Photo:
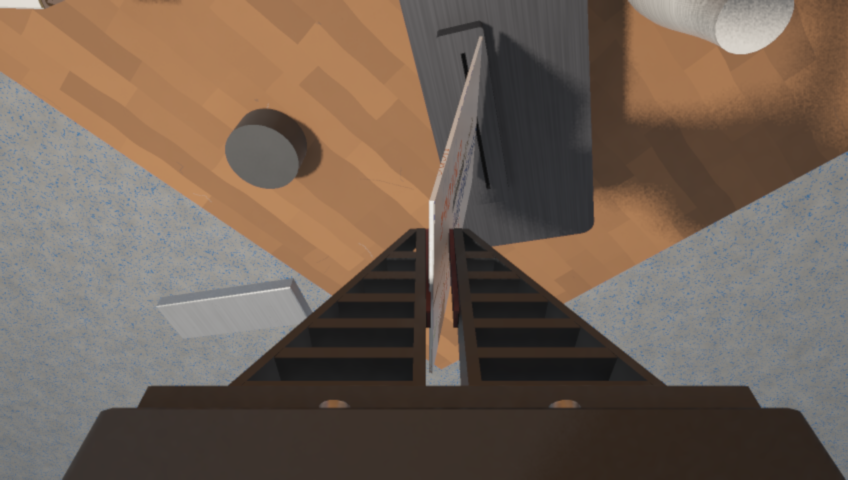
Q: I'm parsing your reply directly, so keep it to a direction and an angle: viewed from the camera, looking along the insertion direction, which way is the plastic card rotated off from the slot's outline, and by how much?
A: clockwise 14°
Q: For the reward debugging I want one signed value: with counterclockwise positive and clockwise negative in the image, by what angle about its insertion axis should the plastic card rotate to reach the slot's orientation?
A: 14°
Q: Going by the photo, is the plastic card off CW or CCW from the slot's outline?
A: It's off 14° CW.
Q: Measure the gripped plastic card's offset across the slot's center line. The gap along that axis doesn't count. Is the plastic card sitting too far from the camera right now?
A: No
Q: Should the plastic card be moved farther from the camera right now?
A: Yes
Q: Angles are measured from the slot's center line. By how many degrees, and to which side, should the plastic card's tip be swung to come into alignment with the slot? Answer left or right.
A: 8 degrees, left
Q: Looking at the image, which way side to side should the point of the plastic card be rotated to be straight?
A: Left
